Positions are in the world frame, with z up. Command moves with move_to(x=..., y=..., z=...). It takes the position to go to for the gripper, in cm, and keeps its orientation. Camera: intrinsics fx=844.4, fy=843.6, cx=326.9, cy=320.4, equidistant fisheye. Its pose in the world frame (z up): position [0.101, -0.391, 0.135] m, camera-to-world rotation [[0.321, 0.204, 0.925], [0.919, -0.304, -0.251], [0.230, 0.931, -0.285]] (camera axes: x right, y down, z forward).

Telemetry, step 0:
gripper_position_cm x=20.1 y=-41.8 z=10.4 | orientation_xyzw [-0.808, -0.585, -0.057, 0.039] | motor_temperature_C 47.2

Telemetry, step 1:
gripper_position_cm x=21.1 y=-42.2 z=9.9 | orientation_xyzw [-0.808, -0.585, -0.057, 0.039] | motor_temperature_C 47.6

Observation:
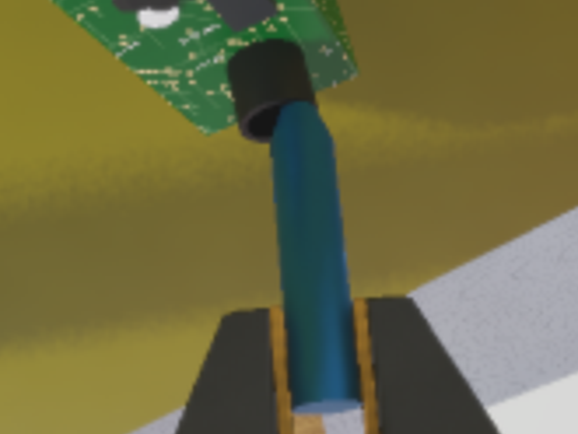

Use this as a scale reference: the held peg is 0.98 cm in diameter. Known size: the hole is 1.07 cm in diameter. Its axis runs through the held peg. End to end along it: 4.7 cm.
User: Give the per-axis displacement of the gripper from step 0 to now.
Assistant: x=1.0 y=-0.4 z=-0.5
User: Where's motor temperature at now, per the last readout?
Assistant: 47.6 C
